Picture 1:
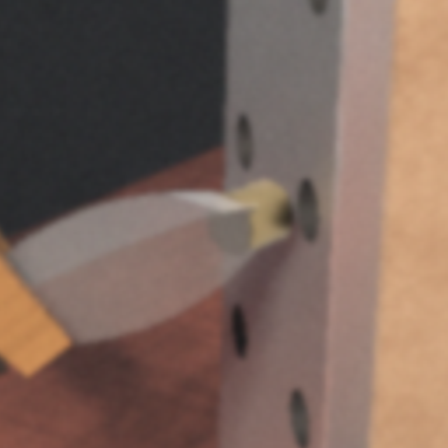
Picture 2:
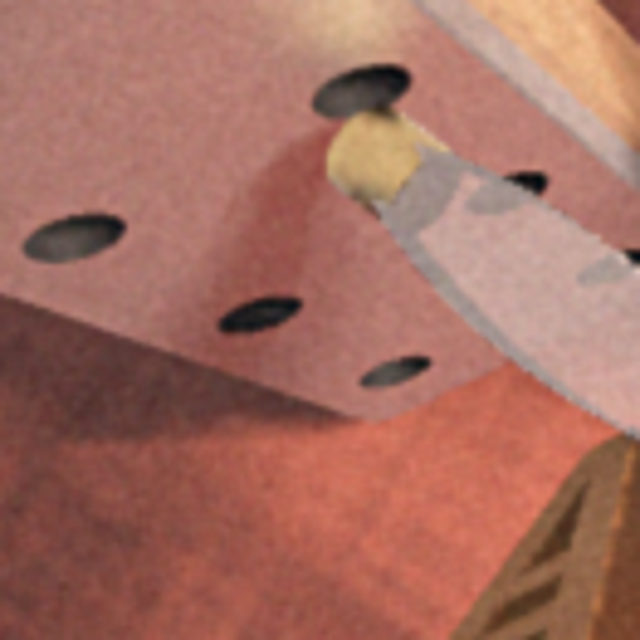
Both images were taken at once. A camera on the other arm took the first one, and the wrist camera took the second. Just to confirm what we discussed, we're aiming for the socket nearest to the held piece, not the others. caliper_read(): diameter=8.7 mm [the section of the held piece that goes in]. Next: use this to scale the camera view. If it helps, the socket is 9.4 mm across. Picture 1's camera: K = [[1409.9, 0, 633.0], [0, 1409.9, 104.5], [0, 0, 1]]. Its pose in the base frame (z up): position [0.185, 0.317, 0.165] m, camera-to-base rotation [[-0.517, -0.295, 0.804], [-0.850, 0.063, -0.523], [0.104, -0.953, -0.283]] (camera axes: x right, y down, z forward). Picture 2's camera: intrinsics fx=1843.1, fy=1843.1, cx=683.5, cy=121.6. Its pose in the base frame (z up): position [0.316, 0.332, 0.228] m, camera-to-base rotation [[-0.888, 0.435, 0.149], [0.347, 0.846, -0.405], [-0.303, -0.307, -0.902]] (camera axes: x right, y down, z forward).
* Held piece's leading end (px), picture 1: [271, 209]
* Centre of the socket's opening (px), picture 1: [308, 210]
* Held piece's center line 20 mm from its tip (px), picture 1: [163, 250]
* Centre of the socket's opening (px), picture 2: [362, 92]
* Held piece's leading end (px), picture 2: [362, 145]
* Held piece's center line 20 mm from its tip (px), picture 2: [521, 268]
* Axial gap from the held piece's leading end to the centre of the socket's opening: 5 mm
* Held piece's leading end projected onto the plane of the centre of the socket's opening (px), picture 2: [347, 99]
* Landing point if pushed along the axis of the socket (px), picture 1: [304, 206]
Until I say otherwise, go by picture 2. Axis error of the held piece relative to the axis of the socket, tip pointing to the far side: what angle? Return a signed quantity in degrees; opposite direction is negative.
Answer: 11
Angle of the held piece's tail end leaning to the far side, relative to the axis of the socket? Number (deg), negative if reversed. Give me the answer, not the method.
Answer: -11
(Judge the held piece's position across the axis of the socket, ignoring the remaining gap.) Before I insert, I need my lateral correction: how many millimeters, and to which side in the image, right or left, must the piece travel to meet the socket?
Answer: 1 mm, right
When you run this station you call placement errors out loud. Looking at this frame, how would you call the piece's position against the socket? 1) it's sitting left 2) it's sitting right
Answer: 1
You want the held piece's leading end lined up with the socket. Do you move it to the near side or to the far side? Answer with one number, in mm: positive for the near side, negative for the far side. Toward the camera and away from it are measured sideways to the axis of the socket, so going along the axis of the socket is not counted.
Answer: 0
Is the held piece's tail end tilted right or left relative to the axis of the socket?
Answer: Right
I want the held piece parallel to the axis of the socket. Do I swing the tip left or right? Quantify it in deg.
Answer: Right, 28 degrees
